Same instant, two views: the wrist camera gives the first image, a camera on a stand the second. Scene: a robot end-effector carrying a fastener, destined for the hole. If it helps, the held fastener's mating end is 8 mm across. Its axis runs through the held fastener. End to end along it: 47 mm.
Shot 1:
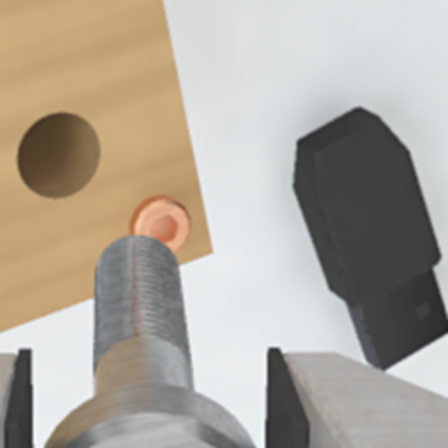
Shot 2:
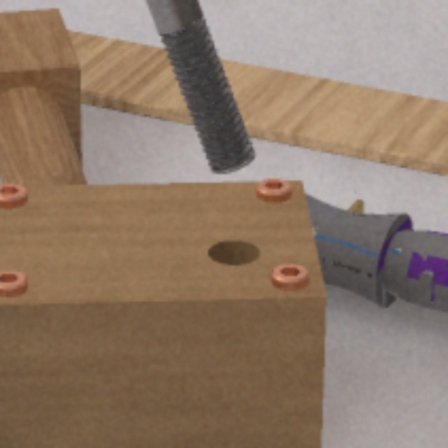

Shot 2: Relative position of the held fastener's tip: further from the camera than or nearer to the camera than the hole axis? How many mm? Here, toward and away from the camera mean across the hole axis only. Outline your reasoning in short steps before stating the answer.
Shot 2: tip at (233, 163), hole at (233, 252)
Shot 1: tip at (137, 274), hole at (59, 155)
Let g be the gap along the axis, d the offset away from shot 2's camera, and s the offset to the right in shot 2
s ≈ -0.2 mm
In shot 2 it looks 14.3 mm out along the axis: 0.88 g + 0.47 d = 14.3
In shot 1 it looks 12.1 mm out along the axis: 0.42 g - 0.71 d + 0.56 s = 12.1
Solving: g = 19.3 mm, d = -5.8 mm
Answer: nearer, 5.8 mm
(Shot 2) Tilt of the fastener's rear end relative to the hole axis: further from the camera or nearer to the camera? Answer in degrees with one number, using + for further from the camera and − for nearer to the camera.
5
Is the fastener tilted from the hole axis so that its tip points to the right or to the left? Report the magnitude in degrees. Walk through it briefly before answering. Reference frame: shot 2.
Tip at (233, 163)
20 mm back along its center line: (191, 50)
If it were straight, that would be at (235, 47)
The difference has a component of 44.2 px to the left
At about 6.36 px/mm, that's 44.2 / 6.36 = 6.9 mm
Its rear end leans asin(6.9 / 20) = 20° that way, so its tip points to the right
Answer: right, 20°
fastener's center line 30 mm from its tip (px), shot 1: (145, 413)
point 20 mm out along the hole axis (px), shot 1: (133, 217)
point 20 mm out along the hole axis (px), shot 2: (235, 143)
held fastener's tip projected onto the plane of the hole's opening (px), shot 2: (232, 269)
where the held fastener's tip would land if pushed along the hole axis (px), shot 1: (66, 210)
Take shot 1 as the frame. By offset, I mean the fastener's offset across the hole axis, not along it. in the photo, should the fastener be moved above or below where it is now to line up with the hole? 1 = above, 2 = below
1
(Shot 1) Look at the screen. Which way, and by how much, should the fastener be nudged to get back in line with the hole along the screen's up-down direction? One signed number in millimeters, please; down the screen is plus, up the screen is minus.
-5.7 mm
